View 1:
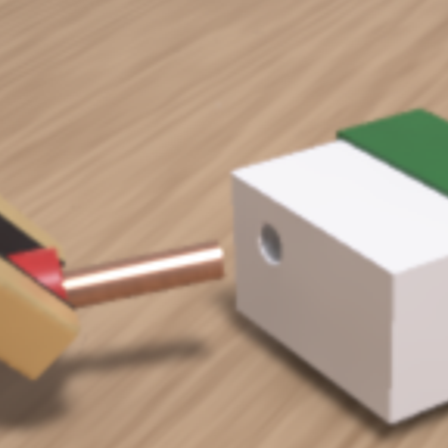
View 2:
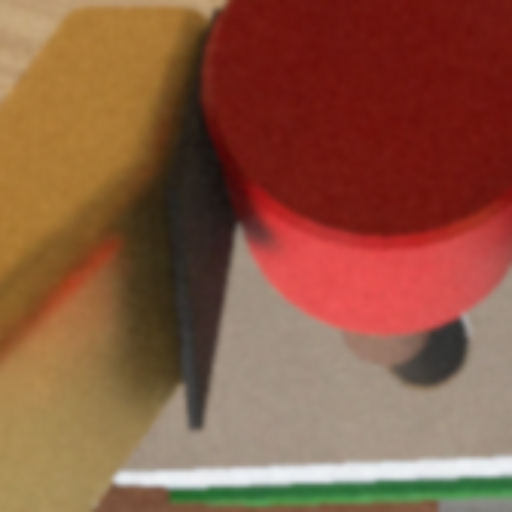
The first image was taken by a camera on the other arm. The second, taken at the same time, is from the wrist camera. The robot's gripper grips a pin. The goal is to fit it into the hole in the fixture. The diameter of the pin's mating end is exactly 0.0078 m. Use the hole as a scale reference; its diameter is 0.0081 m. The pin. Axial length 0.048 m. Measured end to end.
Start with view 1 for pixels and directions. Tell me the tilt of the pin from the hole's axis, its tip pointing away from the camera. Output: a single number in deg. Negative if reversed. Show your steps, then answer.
If it were straight, the pin would be seen about 63° from end-on
It's seen about 84° from end-on
Its tail end leans 84 - 63 = 21° away from the camera, so its tip points towards the camera
=> -21

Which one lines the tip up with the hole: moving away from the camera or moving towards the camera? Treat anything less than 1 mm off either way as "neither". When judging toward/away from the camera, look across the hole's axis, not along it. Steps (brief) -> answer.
View 1: tip at (220, 259), hole at (269, 243)
View 2: tip at (385, 319), hole at (425, 341)
Let g be the gap along the axis, d the offset away from view 1's camera, and s the offset downward in view 1
s ≈ 0.0 mm
In view 1 it looks 10.2 mm out along the axis: 0.88 g + 0.48 d = 10.2
In view 2 it looks -0.5 mm across the axis (down is positive): -0.82 d - 0.58 s = -0.5
Solving: g = 11.3 mm, d = 0.6 mm
=> neither
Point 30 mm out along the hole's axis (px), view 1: (138, 285)
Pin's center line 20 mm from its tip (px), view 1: (120, 279)
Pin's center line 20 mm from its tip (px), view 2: (385, 246)
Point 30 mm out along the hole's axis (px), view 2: (283, 286)
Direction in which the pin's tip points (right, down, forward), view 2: [-0.01, 0.37, 0.93]
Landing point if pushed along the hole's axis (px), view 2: (430, 337)
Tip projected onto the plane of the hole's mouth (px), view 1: (268, 243)

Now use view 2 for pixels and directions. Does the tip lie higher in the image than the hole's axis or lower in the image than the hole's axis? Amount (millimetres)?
0.5 mm higher
